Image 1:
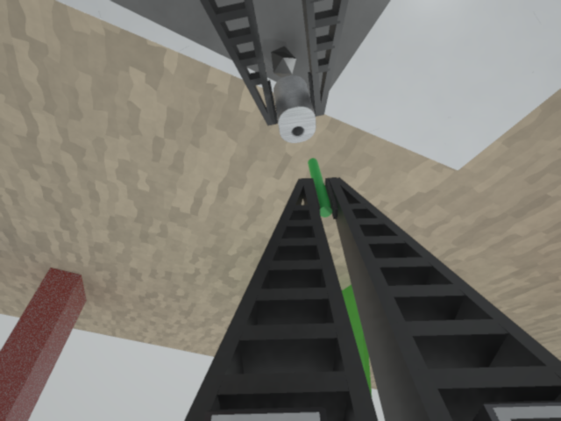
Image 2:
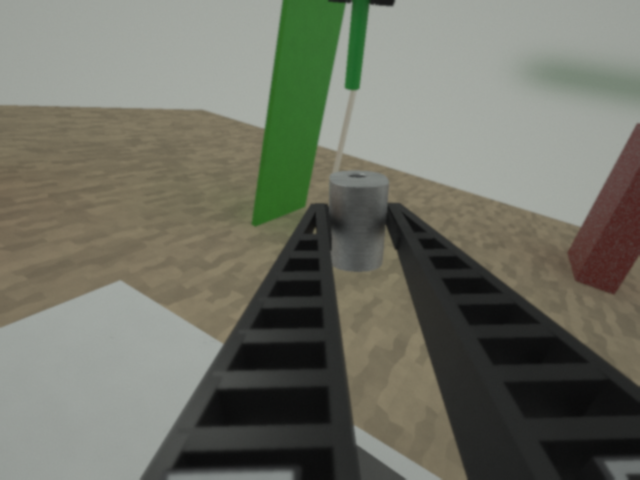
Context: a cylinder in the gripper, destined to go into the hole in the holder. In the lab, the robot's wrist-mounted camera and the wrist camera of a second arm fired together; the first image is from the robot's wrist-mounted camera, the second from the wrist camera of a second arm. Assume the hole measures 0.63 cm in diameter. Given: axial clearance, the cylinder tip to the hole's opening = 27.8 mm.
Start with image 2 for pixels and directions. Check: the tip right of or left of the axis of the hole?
Left
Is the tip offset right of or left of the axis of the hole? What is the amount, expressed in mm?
Left, 3 mm
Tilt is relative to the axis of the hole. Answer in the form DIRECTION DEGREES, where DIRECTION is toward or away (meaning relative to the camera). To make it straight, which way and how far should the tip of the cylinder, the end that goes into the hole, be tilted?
toward 19
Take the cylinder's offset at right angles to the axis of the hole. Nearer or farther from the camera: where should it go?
farther
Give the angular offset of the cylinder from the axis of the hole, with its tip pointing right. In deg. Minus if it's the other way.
-4
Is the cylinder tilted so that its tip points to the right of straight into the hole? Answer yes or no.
no
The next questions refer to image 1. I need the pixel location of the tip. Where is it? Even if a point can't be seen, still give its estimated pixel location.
[312, 162]
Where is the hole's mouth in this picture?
[298, 131]
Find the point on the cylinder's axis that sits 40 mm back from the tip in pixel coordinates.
[324, 209]
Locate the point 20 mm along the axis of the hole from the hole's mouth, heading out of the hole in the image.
[303, 157]
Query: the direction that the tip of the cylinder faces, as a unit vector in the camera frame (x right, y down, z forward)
[-0.02, -0.54, 0.84]
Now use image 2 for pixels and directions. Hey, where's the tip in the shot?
[352, 87]
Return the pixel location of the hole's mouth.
[357, 175]
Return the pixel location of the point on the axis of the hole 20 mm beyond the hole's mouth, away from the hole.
[360, 113]
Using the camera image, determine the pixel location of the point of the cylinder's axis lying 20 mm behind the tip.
[359, 11]
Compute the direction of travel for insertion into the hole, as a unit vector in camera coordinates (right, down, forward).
[-0.01, 0.92, 0.38]
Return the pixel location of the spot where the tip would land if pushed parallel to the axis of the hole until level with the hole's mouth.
[348, 177]
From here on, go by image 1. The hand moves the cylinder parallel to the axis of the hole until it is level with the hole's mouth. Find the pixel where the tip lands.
[303, 125]
